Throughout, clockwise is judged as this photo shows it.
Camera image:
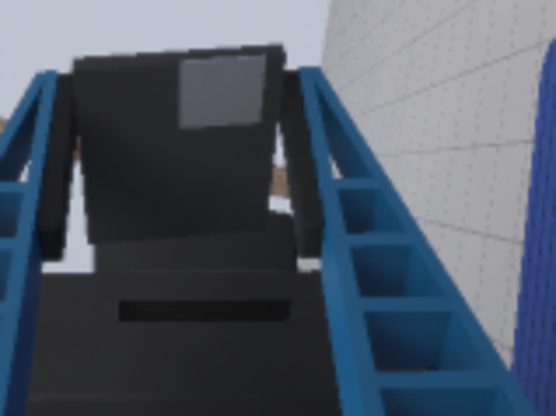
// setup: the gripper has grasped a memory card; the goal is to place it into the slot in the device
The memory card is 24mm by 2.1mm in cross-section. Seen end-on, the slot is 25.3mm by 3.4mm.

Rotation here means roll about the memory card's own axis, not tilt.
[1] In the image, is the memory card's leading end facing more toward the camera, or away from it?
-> Away

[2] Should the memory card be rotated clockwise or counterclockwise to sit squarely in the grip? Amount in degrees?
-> Clockwise, 6 degrees
